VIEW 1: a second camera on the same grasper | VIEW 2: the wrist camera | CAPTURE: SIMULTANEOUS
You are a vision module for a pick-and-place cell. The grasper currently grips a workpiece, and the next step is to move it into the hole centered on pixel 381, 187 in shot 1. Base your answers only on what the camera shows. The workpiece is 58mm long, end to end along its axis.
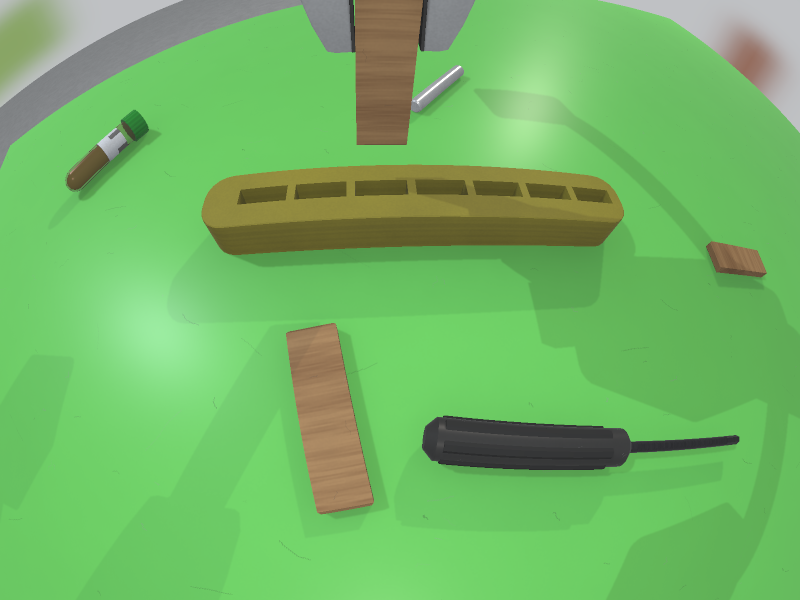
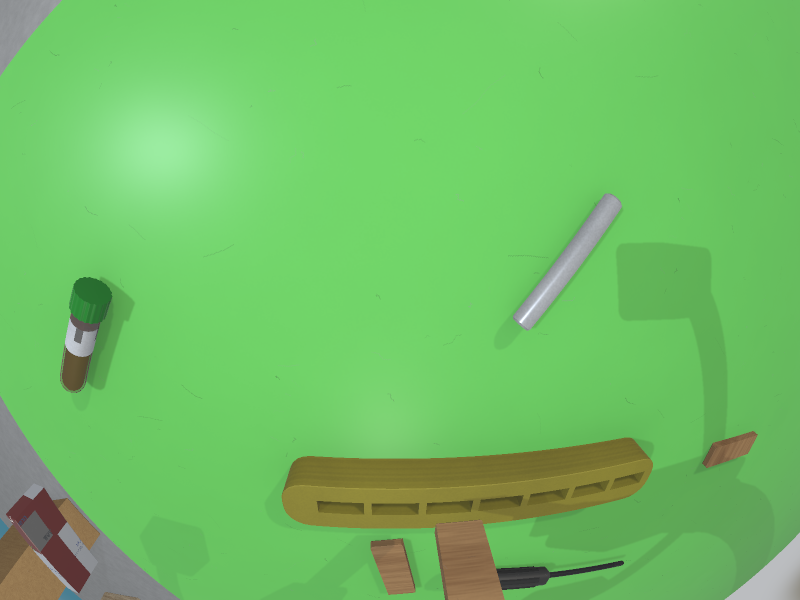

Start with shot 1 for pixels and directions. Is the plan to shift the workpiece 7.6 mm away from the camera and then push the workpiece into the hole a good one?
Not yet. That move goes the wrong way. Shift the workpiece 7.6 mm towards the camera. Then slide it straight in.
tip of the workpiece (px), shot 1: (381, 141)
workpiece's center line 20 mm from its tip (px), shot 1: (383, 92)
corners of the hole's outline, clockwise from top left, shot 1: (355, 181), (406, 179), (408, 194), (355, 196)
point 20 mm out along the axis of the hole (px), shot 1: (382, 144)
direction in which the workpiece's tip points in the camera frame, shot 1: [-0.05, 0.43, 0.90]
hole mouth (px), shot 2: (449, 507)
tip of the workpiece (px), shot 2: (457, 524)
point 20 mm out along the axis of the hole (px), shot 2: (456, 546)
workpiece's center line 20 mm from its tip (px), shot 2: (467, 569)
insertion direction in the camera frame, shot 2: [-0.01, -0.29, 0.96]
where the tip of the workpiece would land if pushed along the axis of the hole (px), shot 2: (452, 495)
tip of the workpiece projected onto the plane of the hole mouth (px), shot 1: (380, 172)
